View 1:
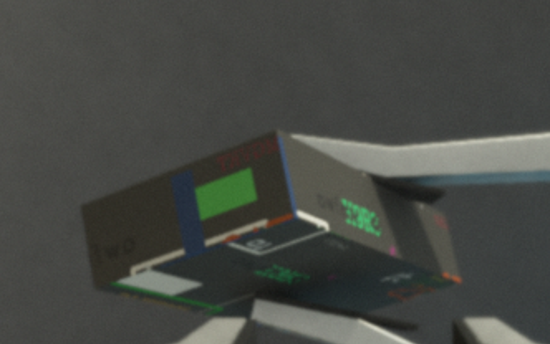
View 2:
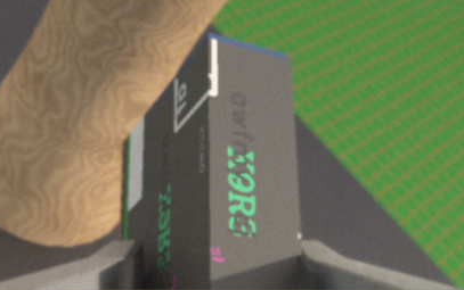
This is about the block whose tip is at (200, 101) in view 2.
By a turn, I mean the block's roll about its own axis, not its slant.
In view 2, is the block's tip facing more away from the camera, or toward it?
away

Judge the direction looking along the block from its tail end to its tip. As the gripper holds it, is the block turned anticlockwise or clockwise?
clockwise
